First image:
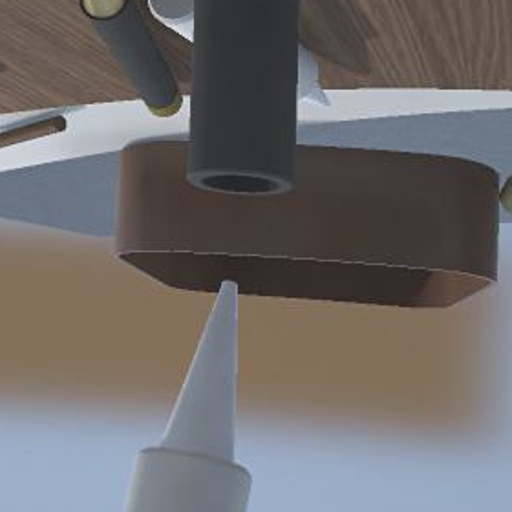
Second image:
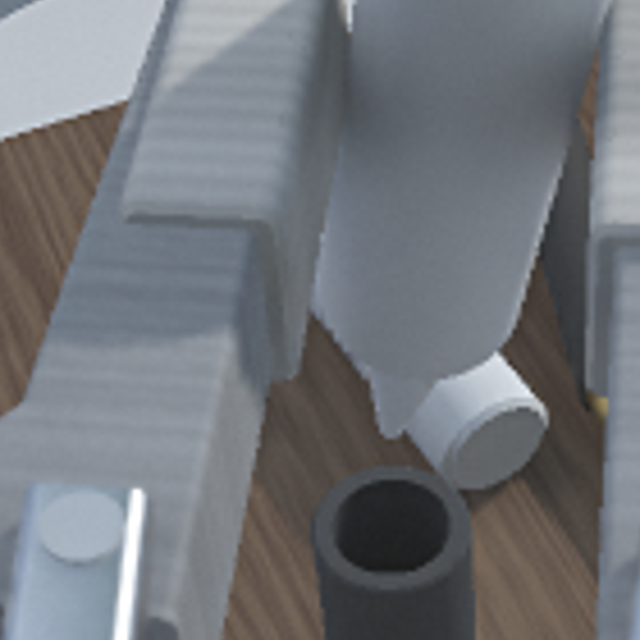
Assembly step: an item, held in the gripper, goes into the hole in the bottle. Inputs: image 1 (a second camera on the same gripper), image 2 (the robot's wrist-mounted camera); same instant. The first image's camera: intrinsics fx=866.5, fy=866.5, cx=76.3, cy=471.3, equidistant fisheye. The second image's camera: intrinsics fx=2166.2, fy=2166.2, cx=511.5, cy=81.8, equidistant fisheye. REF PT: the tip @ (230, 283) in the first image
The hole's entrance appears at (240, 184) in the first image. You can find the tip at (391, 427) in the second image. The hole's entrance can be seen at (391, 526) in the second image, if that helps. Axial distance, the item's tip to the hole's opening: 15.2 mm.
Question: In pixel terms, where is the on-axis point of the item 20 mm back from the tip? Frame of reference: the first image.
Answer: (205, 411)
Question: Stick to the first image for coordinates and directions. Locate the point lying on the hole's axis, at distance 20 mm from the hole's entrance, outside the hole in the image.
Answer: (233, 315)
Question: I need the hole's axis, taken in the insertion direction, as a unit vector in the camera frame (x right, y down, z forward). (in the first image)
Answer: [0.06, -0.99, -0.13]
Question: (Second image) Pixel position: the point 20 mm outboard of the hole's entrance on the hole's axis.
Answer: (380, 400)
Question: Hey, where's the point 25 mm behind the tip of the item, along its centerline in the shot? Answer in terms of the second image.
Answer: (416, 307)
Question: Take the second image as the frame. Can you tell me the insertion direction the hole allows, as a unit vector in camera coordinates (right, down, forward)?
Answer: [0.01, 0.74, 0.67]
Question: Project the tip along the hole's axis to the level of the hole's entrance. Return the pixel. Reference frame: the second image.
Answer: (398, 522)
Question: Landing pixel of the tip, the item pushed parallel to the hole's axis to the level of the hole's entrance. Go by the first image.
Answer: (235, 184)
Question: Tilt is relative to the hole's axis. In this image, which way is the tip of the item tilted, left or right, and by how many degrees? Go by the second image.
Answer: Left, 6.7 degrees
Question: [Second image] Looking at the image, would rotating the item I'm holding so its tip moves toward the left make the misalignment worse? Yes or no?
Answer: Yes
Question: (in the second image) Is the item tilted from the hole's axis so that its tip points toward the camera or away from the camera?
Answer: away
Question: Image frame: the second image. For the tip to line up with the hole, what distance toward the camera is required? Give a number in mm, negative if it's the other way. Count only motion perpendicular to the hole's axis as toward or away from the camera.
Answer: 0.4
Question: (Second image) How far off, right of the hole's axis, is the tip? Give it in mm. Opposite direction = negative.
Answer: 0.8
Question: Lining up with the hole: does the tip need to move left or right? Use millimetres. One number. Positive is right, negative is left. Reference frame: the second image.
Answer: -0.8
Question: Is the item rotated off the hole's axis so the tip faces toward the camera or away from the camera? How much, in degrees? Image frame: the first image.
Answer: 15.0 degrees away
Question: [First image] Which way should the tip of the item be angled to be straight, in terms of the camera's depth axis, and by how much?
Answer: Toward the camera, 15.0°
